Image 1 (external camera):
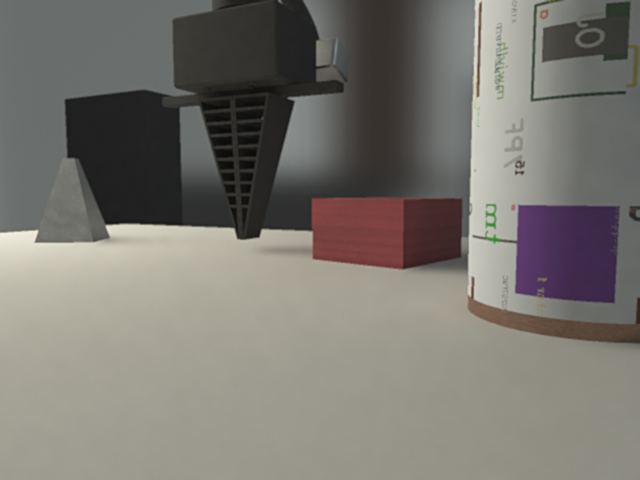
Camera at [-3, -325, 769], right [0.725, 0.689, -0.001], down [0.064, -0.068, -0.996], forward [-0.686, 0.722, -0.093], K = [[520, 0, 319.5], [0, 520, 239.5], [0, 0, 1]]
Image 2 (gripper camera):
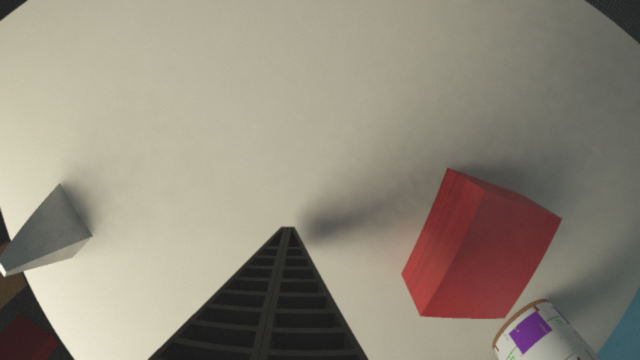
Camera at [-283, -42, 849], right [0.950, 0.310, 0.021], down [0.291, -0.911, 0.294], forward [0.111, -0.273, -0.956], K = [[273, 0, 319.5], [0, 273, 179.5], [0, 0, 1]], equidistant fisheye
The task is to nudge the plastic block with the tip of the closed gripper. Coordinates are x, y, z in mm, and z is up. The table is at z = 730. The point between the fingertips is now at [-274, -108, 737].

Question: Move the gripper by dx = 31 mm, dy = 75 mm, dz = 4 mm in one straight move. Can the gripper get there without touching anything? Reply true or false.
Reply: true

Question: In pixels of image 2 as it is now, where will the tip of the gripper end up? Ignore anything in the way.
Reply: [412, 111]

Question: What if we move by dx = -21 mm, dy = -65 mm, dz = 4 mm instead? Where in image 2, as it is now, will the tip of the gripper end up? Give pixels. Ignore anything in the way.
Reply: [225, 323]

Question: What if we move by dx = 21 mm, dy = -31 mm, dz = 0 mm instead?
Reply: [312, 299]
